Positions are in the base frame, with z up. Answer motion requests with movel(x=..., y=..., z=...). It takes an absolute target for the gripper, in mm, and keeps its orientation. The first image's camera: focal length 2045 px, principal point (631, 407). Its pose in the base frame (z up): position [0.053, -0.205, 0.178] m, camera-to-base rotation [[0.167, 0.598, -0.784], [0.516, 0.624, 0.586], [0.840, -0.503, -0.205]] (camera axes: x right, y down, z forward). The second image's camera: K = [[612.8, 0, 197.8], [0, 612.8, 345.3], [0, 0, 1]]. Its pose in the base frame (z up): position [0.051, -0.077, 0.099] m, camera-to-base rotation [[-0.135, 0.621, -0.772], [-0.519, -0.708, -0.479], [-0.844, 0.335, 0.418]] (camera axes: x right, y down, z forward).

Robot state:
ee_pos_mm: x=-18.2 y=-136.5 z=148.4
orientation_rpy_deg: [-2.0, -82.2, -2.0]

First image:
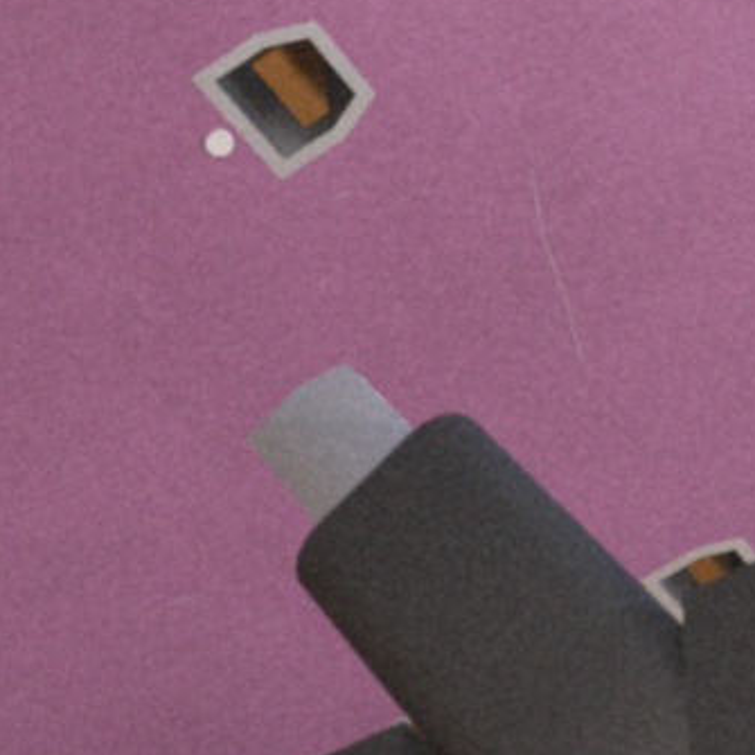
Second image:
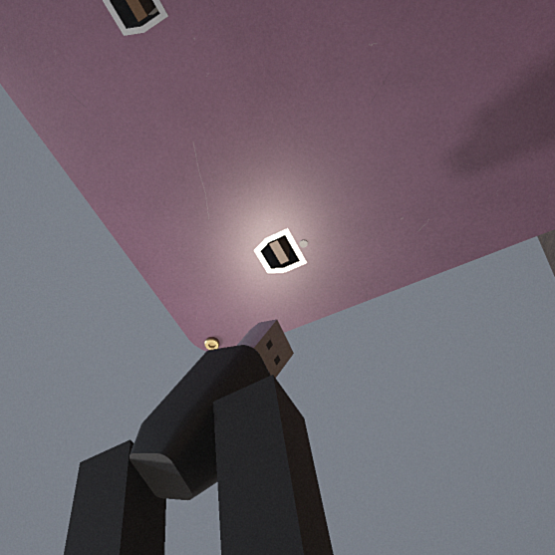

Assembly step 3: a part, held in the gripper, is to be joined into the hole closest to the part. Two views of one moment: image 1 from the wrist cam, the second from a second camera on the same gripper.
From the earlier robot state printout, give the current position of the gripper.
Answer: x=-18.2 y=-136.5 z=148.4
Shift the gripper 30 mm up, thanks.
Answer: movel(x=-18.2, y=-136.5, z=178.4)
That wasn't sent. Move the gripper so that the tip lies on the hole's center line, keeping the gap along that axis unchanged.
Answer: movel(x=-18.2, y=-138.9, z=149.3)
